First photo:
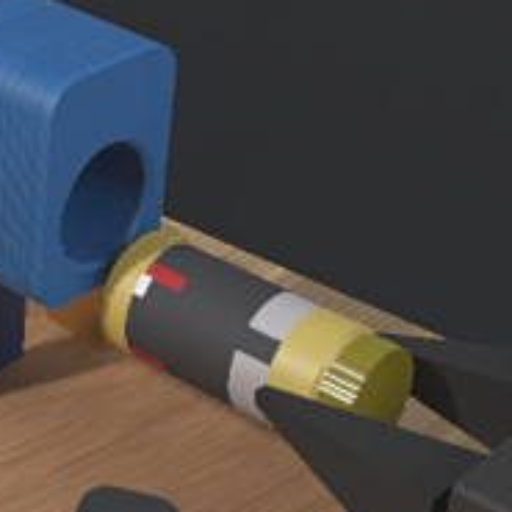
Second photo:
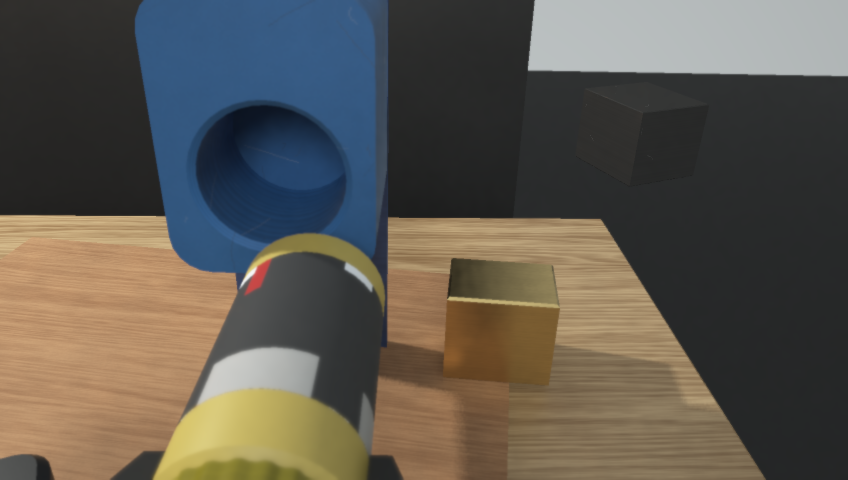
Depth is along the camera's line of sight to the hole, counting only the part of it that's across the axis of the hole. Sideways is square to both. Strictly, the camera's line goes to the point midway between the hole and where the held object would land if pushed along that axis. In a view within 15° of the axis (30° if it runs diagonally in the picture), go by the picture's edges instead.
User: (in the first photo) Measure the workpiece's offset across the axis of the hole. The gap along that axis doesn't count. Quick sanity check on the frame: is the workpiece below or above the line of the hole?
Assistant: Below

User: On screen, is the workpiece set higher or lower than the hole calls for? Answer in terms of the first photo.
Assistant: lower

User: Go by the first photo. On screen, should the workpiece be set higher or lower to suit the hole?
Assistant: higher

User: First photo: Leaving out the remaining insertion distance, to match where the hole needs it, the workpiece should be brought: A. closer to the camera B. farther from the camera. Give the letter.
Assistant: A
